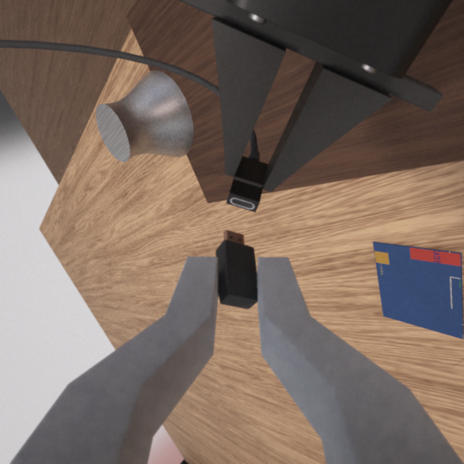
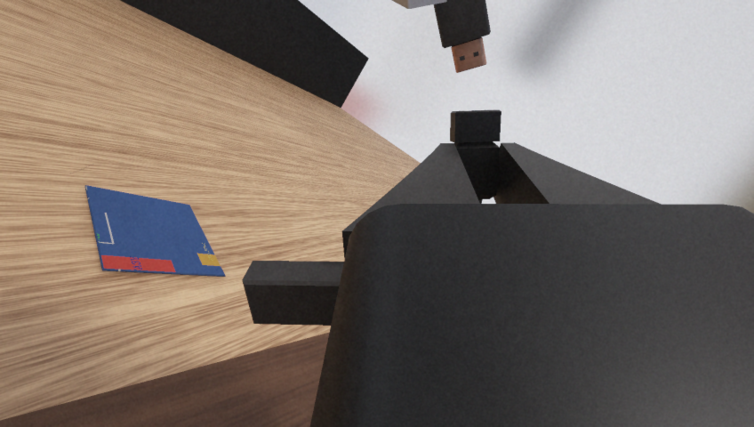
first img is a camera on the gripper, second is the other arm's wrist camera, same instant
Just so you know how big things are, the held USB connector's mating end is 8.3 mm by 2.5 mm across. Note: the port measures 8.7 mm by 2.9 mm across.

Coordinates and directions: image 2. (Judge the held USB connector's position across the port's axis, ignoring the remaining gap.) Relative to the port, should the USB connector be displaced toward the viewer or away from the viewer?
Toward the viewer
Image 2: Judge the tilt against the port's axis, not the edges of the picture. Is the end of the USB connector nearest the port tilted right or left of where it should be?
right
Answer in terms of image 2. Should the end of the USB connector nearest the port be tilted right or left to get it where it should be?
left
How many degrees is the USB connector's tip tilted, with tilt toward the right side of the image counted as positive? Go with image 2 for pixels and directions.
12.4°
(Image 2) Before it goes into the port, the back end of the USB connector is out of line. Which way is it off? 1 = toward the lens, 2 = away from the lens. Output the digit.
1
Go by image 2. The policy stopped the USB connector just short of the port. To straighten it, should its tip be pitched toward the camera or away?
Its tip should be pitched toward the camera.
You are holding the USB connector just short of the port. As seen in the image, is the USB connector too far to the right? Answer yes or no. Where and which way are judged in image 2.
No
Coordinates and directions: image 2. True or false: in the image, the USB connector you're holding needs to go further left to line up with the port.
False
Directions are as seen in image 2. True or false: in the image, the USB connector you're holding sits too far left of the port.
True
